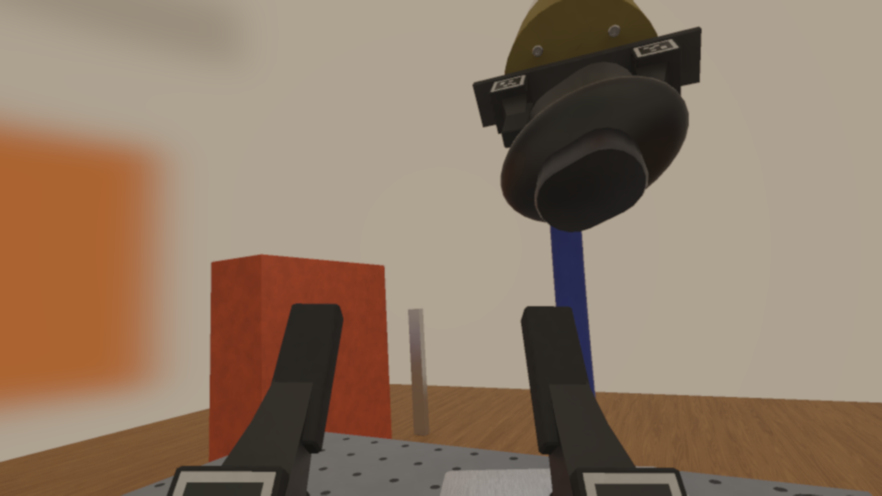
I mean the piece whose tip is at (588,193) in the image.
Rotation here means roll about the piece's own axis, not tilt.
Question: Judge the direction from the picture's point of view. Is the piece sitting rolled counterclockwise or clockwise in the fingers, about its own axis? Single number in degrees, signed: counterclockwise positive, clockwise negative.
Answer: 23.2
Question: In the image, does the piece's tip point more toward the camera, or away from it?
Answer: Toward
